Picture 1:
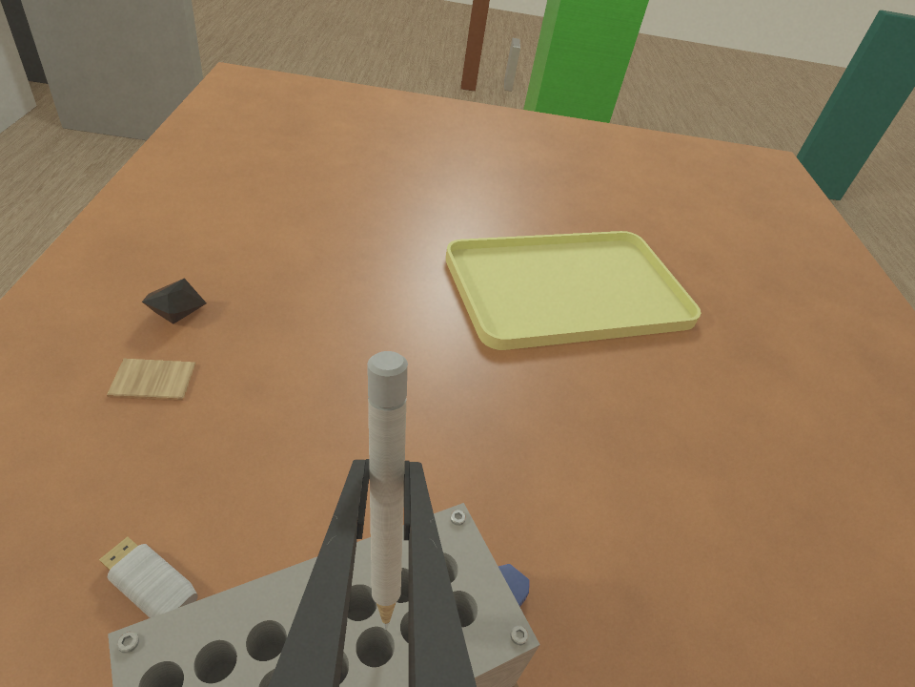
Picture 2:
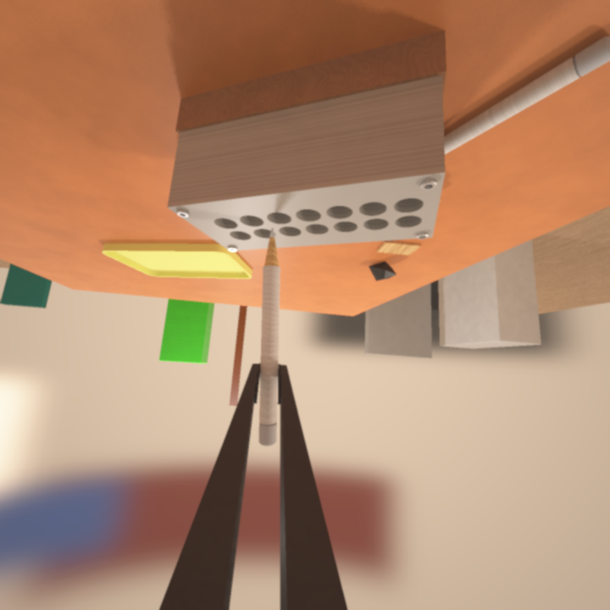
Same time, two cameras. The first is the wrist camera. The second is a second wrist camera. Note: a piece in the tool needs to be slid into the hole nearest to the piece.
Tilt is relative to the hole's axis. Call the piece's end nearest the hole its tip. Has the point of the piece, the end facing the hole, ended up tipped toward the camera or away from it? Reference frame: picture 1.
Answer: Toward the camera

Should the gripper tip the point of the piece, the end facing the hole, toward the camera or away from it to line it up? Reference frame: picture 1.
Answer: Away from it

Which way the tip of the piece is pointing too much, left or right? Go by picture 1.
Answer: It points too much to the right.

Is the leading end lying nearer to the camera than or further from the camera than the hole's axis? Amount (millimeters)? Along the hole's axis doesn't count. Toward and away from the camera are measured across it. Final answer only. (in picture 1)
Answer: further, 4.9 mm

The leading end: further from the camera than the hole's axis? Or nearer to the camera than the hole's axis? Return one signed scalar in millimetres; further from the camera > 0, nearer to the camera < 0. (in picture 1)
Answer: +4.9
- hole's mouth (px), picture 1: (375, 646)
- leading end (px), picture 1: (386, 628)
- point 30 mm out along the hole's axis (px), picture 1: (379, 610)
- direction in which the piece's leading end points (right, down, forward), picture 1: [-0.07, 0.81, 0.58]
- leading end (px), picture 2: (272, 227)
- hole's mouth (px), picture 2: (279, 218)
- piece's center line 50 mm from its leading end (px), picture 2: (270, 321)
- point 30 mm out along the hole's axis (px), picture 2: (274, 273)
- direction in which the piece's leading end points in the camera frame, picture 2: [0.02, -1.00, 0.04]
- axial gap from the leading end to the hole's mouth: 3.5 mm
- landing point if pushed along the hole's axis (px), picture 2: (273, 221)
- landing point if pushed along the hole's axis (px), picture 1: (385, 632)

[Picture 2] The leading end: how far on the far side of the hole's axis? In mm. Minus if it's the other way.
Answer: +4.7

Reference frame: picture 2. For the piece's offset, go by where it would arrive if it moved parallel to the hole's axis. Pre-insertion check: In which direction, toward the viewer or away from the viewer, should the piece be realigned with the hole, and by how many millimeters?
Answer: Toward the viewer, 4.7 mm
